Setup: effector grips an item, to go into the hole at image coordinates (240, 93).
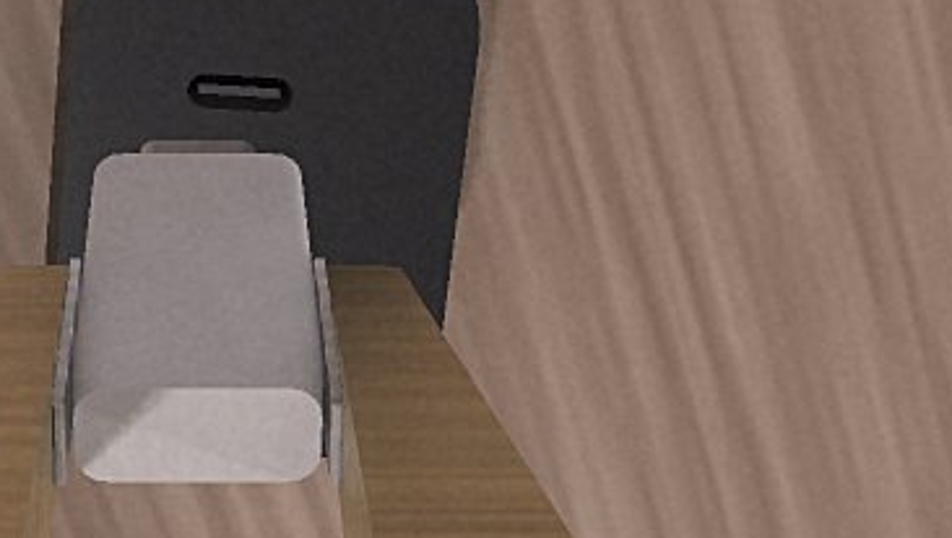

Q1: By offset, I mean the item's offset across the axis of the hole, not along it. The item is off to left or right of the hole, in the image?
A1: Left
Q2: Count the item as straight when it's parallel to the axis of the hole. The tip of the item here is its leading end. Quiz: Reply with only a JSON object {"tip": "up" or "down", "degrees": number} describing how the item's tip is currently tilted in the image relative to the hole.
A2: {"tip": "up", "degrees": 6}
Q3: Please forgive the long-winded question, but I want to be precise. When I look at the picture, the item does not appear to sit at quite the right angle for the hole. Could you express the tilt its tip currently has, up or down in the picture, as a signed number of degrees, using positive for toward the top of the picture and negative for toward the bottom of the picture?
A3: +6°
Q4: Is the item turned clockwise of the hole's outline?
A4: No.
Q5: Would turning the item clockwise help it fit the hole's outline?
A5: Yes.
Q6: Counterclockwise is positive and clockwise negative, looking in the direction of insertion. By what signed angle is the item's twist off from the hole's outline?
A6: +5°
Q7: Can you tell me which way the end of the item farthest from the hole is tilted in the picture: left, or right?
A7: Left
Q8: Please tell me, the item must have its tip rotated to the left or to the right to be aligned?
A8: To the left.
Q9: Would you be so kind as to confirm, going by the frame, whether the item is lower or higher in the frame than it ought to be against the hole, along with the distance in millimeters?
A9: Higher, 0.8 mm
